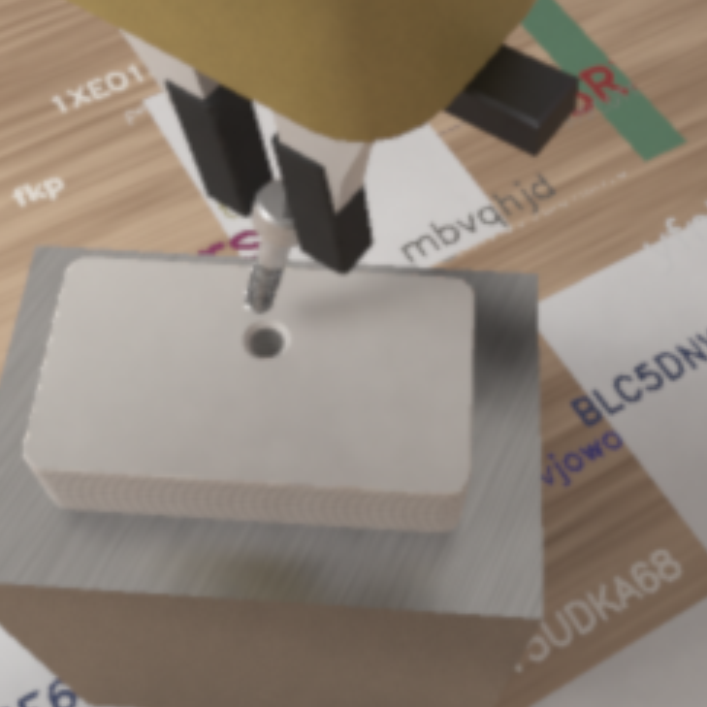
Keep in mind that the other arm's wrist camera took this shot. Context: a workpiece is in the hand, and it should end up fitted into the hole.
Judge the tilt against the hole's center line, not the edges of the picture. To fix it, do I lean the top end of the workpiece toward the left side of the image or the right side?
Left side

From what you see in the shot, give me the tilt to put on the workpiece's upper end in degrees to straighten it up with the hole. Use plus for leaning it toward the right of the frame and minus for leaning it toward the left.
-15°

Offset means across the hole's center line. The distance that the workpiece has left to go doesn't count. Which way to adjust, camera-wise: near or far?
Near.
